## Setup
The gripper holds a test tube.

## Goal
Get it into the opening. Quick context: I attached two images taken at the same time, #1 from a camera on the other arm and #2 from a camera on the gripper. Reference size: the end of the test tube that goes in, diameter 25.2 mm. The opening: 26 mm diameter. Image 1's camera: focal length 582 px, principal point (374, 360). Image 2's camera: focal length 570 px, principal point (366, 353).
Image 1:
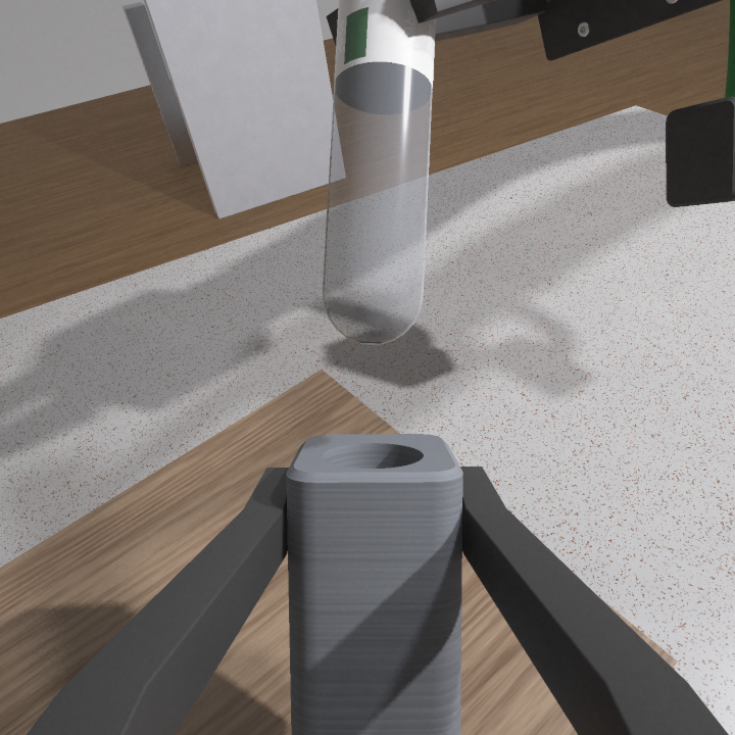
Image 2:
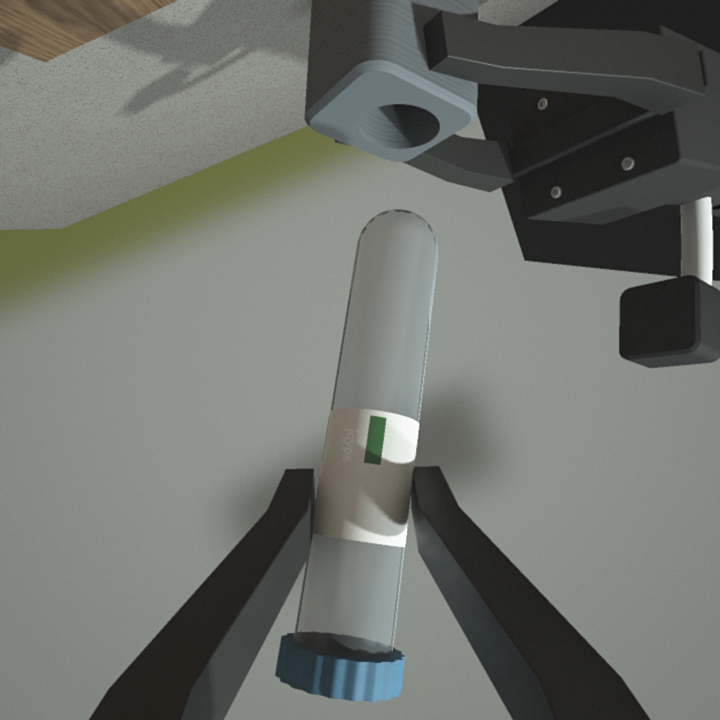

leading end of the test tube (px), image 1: (370, 343)
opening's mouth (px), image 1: (372, 454)
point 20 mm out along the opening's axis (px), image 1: (372, 377)
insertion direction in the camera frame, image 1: [0.01, 1.00, 0.09]
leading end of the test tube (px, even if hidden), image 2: (402, 215)
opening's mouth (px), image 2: (399, 127)
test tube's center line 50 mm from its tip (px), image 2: (381, 367)
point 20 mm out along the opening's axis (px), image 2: (397, 186)
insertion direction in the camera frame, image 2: [0.04, -0.99, 0.16]
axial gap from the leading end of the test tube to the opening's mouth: 28.8 mm
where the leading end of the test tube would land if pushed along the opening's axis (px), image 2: (404, 131)
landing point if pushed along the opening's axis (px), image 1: (370, 457)
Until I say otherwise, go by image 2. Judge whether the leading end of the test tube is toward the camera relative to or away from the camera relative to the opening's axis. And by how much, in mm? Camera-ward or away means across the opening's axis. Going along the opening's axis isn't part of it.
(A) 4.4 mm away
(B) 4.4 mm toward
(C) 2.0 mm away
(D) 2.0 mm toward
C
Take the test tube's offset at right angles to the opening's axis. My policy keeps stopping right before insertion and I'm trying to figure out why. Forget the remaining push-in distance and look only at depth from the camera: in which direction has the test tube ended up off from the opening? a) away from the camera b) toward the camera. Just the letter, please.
a
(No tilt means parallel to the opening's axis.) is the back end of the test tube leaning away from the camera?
no
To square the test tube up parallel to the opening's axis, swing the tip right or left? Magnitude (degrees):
left, 5.3°
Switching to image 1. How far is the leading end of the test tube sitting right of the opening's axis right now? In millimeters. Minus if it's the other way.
-0.5
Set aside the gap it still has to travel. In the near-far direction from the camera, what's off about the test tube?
It's too near the camera.
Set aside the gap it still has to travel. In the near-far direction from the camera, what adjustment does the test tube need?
Move it farther from the camera.
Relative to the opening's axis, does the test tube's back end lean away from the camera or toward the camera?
away
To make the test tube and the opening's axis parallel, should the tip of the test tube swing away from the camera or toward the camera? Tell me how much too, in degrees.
away, 9.2°
